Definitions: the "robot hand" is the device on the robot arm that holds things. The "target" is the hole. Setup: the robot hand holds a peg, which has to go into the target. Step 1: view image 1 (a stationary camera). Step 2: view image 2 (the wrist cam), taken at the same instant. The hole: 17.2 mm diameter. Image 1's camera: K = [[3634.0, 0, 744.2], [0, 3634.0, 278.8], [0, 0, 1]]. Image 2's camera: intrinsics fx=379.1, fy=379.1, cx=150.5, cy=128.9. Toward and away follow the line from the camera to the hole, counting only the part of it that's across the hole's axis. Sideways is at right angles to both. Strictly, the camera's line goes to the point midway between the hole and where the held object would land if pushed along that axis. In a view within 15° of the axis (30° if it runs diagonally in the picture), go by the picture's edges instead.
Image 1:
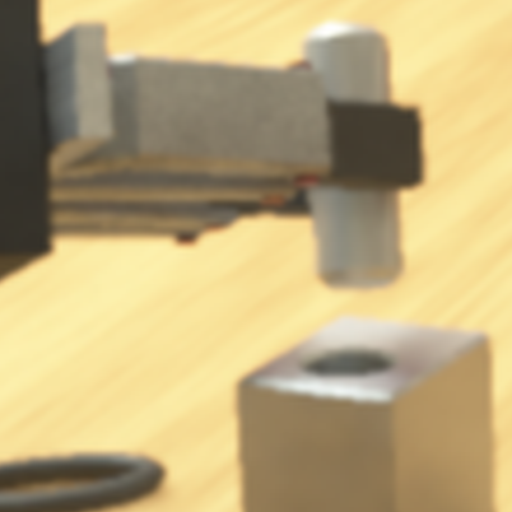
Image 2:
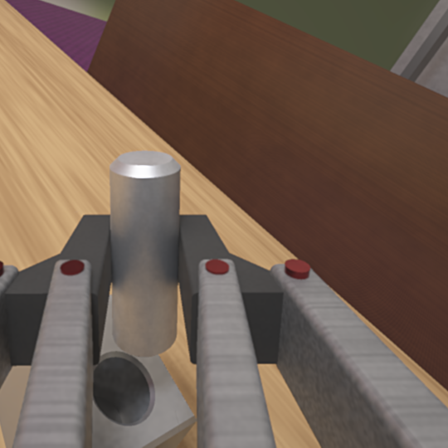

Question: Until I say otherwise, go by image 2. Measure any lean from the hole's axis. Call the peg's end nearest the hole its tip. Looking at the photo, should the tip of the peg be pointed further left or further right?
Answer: It should be pointed further left.
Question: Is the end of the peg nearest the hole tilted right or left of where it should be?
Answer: right
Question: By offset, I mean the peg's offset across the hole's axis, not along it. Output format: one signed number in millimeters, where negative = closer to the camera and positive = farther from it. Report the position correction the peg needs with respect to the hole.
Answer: -3.1
